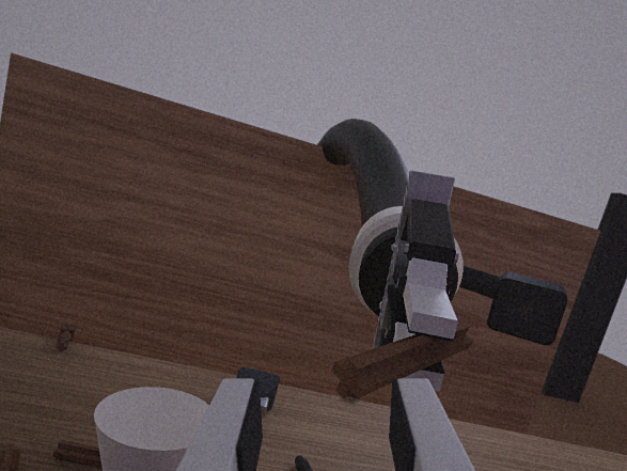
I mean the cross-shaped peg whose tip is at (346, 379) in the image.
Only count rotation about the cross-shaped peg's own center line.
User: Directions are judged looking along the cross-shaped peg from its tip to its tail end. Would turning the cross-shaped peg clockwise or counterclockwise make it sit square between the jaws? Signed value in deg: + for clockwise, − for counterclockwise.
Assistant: -16
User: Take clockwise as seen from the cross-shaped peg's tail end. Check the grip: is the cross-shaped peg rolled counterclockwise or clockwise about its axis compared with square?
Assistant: Counterclockwise
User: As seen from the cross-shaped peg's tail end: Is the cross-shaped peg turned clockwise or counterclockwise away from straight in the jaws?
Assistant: Counterclockwise
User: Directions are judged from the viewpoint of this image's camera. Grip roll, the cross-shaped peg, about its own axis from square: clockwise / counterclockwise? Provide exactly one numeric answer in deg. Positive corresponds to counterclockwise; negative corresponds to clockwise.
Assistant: -16
